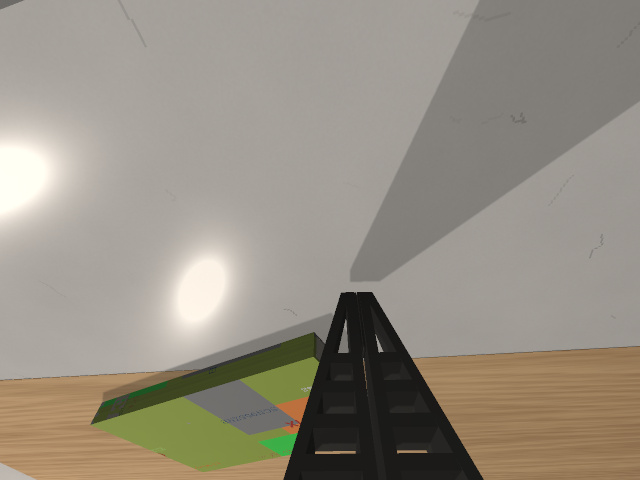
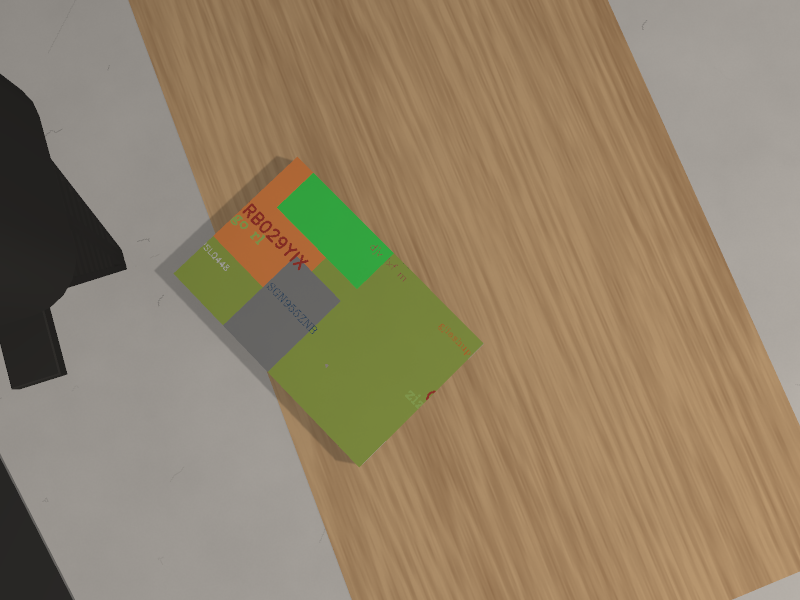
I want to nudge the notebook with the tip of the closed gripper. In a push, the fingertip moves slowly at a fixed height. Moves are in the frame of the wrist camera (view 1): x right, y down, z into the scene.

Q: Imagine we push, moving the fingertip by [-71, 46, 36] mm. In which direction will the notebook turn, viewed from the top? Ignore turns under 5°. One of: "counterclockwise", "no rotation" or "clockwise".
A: no rotation

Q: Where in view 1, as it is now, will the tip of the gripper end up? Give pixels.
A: [197, 381]

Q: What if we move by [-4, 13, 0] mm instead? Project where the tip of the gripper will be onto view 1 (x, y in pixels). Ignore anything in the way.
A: [344, 335]

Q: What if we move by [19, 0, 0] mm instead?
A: [409, 298]
